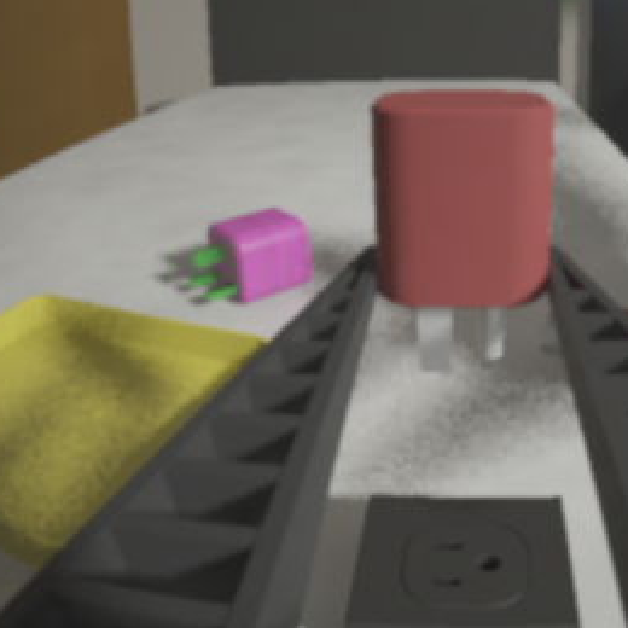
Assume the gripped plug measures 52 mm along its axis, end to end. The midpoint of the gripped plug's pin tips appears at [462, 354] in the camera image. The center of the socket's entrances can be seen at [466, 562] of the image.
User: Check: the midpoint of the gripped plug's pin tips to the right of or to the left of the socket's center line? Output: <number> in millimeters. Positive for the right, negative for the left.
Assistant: -1.0
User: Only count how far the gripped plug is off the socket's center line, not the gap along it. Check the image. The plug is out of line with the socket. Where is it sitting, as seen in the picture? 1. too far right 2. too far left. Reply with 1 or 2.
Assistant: 2
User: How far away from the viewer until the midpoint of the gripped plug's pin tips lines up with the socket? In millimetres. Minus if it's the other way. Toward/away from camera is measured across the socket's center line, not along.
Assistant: -0.2
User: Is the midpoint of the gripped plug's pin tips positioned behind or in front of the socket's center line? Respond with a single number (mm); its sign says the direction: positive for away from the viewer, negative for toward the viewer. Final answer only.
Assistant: 0.2
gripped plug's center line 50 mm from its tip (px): [462, 110]
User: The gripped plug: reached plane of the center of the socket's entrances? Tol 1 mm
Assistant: no
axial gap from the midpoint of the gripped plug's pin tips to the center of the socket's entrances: 64.2 mm
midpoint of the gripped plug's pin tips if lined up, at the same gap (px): [466, 355]
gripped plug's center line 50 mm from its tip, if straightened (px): [462, 110]
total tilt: 0°
